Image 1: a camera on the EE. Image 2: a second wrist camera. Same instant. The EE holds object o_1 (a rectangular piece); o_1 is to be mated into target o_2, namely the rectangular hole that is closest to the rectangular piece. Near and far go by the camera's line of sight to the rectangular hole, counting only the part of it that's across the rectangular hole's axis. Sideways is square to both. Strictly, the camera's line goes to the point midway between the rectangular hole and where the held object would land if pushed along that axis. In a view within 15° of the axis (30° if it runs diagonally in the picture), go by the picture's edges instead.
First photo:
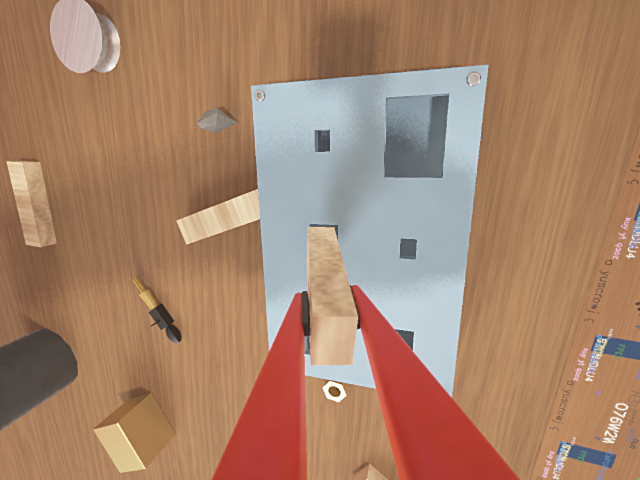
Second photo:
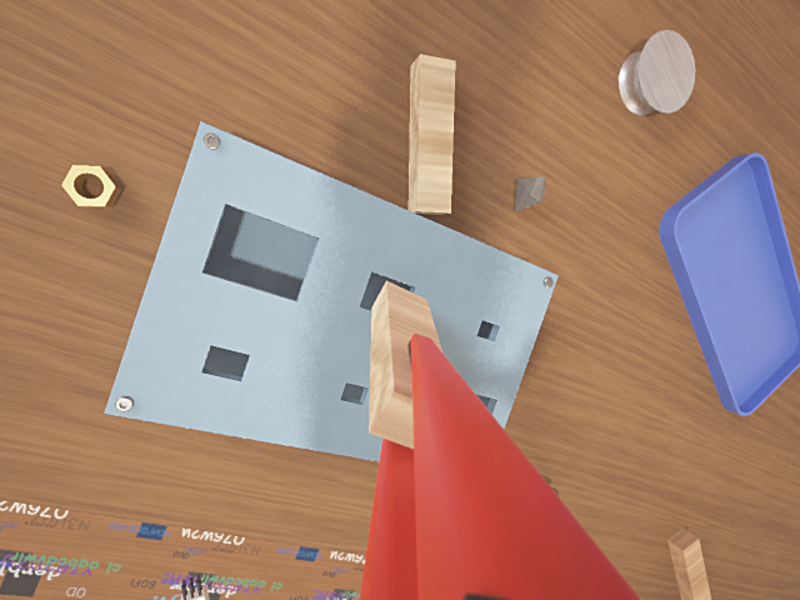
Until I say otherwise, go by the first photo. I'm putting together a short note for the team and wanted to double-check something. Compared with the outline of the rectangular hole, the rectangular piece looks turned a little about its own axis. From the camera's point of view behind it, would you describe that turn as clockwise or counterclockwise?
Clockwise

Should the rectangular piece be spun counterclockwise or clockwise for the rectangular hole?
Counterclockwise

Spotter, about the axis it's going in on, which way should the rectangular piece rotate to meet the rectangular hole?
Counterclockwise

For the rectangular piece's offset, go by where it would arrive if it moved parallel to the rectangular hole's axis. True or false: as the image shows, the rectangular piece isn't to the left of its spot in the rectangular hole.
True

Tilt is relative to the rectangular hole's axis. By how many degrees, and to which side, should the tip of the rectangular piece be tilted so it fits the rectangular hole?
20° to the right

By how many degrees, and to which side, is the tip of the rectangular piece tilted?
20° to the left

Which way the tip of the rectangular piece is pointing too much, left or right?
It points too much to the left.

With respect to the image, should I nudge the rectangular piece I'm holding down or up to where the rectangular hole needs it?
down

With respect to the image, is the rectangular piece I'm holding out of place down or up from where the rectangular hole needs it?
up

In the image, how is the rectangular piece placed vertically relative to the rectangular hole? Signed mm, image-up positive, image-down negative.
+2.5 mm

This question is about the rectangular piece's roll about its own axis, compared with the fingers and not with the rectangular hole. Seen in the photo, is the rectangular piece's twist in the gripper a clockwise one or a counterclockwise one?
It's a clockwise twist.

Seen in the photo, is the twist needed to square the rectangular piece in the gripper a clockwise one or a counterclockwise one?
It's a counterclockwise twist.

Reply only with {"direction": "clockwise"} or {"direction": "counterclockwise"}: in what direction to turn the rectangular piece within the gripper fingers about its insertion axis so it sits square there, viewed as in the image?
{"direction": "counterclockwise"}

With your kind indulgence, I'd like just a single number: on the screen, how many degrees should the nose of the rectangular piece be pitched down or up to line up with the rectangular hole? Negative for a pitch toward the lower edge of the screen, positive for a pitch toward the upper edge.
-8°

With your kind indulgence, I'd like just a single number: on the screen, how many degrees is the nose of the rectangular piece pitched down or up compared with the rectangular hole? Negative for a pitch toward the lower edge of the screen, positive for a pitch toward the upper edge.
+8°

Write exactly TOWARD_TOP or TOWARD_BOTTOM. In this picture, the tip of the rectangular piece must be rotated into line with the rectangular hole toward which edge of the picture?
TOWARD_BOTTOM
